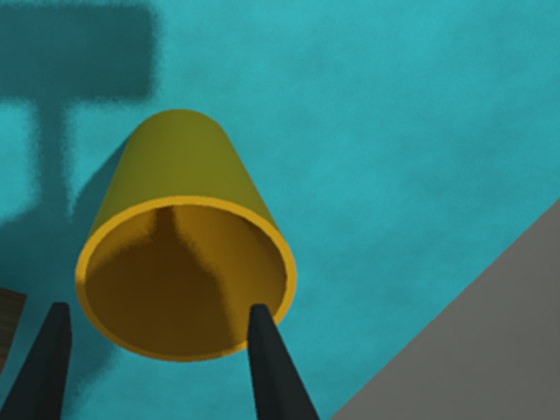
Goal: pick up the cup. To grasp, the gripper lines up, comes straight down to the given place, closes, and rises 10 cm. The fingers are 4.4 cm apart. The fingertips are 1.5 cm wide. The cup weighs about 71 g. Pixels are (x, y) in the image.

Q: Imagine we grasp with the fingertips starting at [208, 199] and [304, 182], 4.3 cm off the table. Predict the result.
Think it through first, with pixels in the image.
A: Way in: clear.
The fingers overlap it by 4.9 cm from their tips.
Width at the pads: 1.0 cm
Once gripped, the pads press on it about 5° from head-on.
Weight: about 71 g
Center of mass: [181, 205], 3.6 cm horizontally from the middle of where it's gripped
The pads can hold that.
Answer: It's held firmly, and lifts cleanly.
